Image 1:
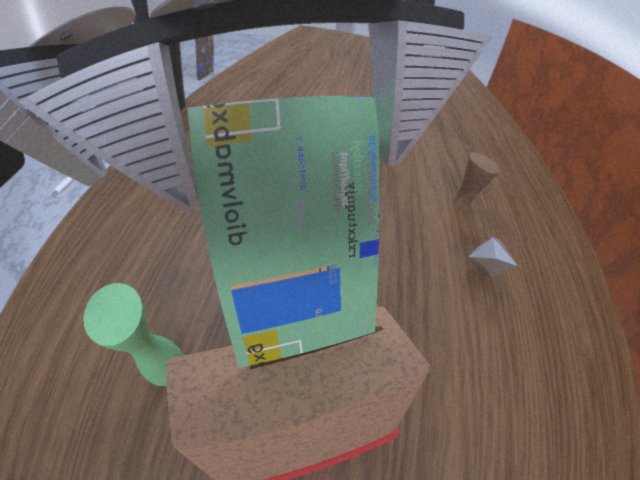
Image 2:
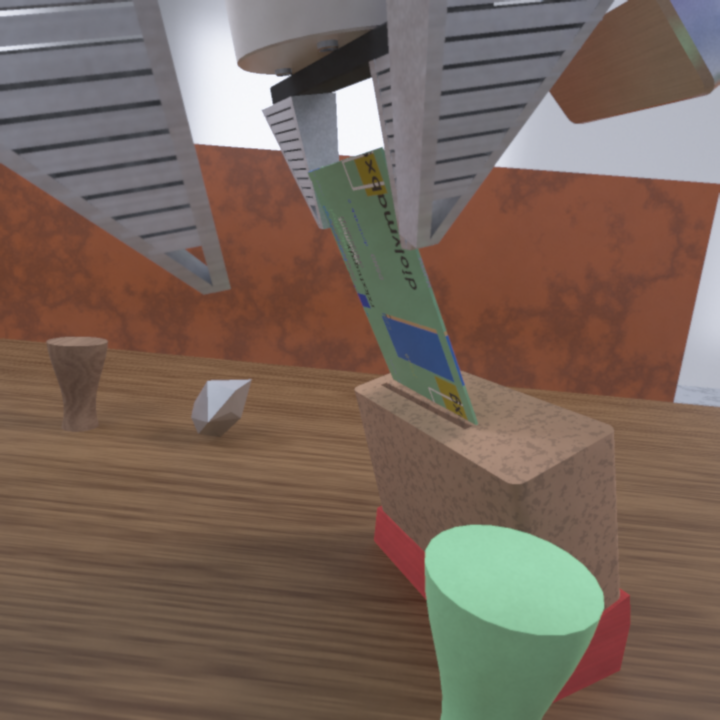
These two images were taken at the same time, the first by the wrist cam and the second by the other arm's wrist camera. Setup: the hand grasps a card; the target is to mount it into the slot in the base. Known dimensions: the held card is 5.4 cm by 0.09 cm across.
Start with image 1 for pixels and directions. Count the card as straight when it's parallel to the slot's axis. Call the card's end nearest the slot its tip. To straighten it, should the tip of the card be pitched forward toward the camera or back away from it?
The tip should be pitched back away from the camera.
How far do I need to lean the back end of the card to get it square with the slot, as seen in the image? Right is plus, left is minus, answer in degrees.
4°
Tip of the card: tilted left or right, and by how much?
Right by 4°
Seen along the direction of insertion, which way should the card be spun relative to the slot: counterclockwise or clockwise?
It should be spun counterclockwise.
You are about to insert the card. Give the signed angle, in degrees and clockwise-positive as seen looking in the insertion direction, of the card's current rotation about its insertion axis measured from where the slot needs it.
+2°
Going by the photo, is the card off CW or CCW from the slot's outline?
It's off 2° CW.
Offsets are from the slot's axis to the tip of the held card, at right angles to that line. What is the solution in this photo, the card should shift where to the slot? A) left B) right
B
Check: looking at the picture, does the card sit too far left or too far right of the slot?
Too far left
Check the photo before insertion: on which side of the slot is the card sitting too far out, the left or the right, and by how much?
The left, 4 mm
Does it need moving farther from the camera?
Yes.
